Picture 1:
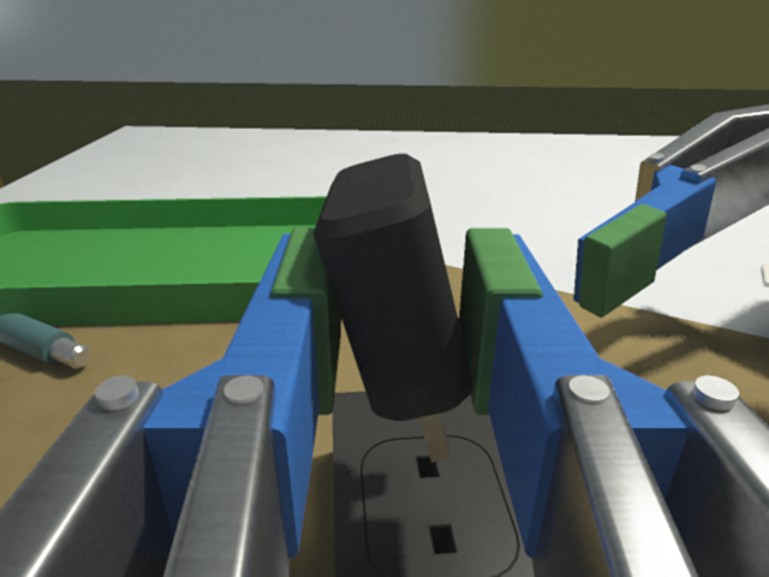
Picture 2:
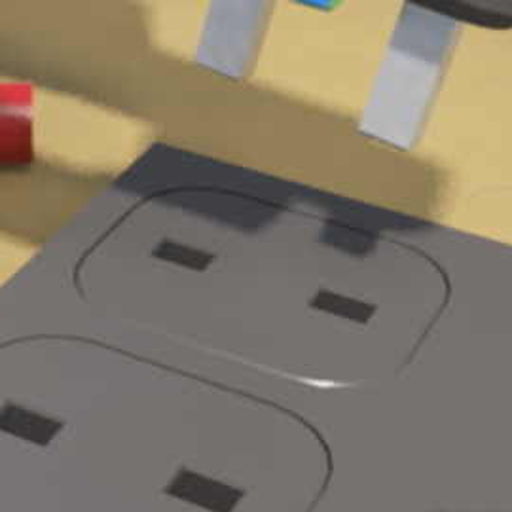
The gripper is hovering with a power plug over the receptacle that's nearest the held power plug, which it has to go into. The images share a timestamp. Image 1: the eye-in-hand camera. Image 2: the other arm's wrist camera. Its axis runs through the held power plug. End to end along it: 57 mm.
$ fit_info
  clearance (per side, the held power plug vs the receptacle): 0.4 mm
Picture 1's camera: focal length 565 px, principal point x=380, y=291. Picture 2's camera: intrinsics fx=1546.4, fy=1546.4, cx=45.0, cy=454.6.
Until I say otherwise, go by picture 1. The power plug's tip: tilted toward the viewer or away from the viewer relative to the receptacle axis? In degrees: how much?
3 deg toward
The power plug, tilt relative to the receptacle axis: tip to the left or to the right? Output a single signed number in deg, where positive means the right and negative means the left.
16
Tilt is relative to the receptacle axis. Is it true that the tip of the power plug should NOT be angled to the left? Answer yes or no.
no
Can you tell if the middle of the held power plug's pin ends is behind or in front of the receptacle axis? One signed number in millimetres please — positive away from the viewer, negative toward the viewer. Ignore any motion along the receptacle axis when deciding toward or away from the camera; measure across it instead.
1.9
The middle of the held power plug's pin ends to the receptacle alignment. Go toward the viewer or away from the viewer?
toward
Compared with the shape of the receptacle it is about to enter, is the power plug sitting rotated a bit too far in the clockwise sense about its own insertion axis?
Yes
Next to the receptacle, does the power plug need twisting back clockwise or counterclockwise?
counterclockwise
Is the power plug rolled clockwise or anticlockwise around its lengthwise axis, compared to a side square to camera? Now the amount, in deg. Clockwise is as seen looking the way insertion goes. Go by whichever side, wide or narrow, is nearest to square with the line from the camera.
5 deg clockwise
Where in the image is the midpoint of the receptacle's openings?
x=434, y=500
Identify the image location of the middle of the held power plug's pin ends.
x=436, y=419
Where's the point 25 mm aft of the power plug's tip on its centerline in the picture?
x=410, y=325
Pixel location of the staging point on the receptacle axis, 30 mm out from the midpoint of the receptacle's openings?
x=440, y=406
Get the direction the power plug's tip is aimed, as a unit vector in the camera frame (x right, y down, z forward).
[0.26, 0.88, 0.40]
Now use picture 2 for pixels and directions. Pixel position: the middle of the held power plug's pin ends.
x=303, y=105
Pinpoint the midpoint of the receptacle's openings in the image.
x=262, y=278
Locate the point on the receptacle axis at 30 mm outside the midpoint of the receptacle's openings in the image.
x=291, y=58
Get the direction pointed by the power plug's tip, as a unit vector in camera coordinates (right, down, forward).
[-0.24, 0.84, 0.49]
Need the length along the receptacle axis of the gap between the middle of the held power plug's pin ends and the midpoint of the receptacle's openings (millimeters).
24.5
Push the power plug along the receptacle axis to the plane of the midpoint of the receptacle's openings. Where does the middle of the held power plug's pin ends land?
x=277, y=281
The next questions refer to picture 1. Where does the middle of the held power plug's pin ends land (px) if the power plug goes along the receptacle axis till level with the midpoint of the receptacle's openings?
x=431, y=493
